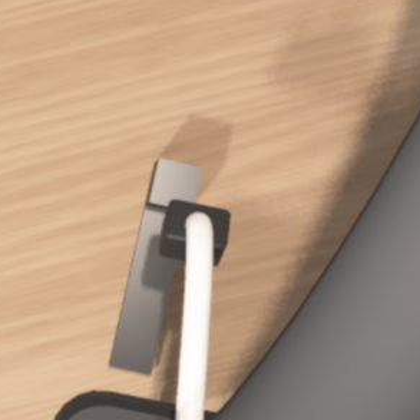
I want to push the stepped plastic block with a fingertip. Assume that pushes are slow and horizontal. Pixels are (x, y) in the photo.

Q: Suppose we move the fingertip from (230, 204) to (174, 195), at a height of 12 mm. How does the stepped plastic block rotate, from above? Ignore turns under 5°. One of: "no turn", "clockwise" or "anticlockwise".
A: anticlockwise
